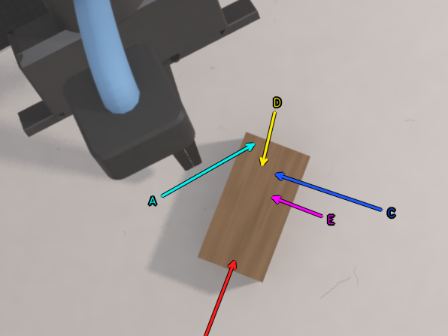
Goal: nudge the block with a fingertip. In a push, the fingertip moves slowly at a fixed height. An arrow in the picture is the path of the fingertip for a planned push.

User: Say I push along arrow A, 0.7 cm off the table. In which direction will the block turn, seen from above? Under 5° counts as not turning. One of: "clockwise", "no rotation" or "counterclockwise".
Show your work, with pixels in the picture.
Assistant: The push goes from [162, 195] to [253, 144].
In the picture, it goes mostly right.
The center of mass is at [254, 207].
The push's line passes above the center of mass.
Pushing right, above the center of mass, turns it clockwise.
Answer: clockwise
